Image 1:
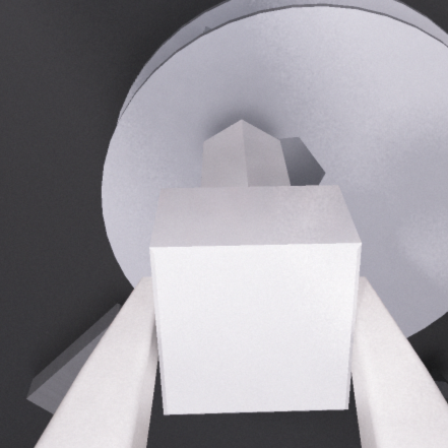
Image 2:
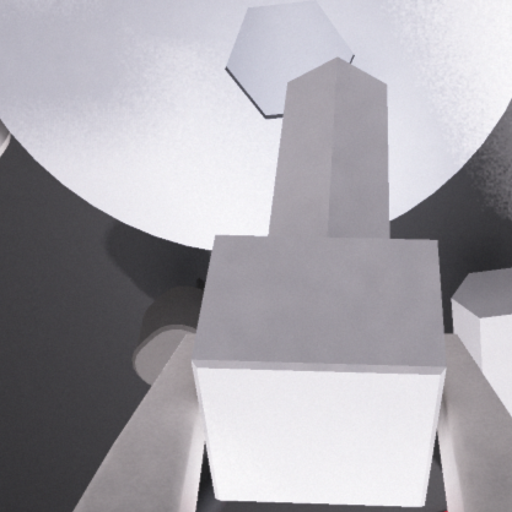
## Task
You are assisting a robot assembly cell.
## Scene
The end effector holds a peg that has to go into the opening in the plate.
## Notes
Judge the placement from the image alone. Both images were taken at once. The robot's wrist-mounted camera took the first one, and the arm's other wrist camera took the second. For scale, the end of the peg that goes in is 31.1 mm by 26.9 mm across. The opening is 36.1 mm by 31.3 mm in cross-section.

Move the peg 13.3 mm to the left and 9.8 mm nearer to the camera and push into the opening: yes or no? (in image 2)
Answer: No. Swing the peg's rear end 2° to the right and 9° nearer to the camera, pivoting on its tip. Turn it 24° clockwise, as seen from its rear end. Then make that move, and guide it straight in.
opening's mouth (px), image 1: x=277, y=177
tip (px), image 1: x=242, y=162
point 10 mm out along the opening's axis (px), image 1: x=278, y=191
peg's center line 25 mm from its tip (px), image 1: x=244, y=188
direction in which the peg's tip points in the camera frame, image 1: [-0.04, -0.51, 0.86]
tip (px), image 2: x=336, y=108
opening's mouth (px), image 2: x=289, y=62
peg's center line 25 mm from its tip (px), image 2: x=334, y=162
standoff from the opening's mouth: 7.4 mm
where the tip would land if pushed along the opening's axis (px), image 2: x=336, y=98
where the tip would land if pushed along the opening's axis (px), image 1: x=242, y=152
